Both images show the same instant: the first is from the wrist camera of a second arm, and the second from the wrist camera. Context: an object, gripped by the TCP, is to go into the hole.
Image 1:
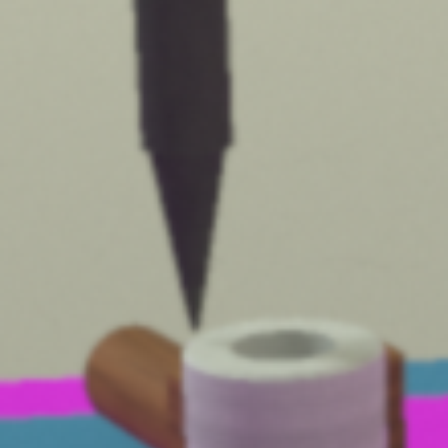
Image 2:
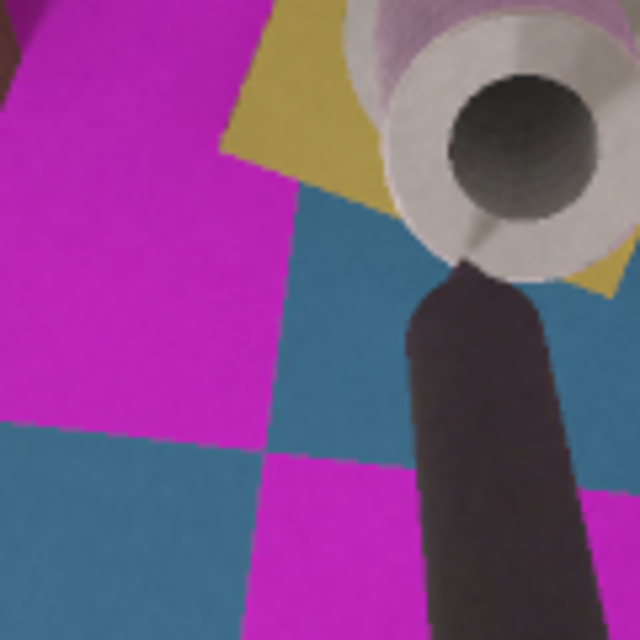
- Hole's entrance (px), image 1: (283, 345)
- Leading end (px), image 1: (195, 329)
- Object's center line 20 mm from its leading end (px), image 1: (184, 88)
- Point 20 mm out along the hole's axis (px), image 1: (274, 102)
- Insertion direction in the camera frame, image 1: [0.04, 0.92, 0.38]
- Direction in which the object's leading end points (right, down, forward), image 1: [0.04, 0.92, 0.38]
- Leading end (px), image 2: (464, 264)
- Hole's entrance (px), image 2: (524, 148)
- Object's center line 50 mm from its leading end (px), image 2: (508, 572)
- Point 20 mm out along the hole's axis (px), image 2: (545, 240)
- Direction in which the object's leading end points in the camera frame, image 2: [0.00, -0.32, 0.95]
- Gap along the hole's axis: 0.9 mm
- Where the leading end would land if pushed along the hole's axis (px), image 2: (463, 259)
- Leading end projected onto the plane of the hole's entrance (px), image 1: (195, 340)

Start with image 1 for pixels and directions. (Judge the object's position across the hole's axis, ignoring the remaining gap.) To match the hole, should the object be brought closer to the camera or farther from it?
Closer

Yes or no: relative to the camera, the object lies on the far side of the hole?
Yes

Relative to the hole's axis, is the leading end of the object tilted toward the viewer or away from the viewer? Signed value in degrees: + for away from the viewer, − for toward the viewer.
0

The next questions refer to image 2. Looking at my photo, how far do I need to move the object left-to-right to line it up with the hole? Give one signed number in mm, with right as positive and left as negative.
+4.7 mm
